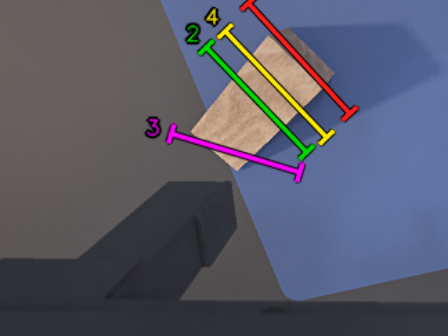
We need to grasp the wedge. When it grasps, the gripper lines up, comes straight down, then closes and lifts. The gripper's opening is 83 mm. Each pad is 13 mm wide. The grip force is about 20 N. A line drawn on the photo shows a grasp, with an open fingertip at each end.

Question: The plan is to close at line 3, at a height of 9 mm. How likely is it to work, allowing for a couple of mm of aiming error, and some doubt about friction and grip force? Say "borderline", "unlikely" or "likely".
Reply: unlikely
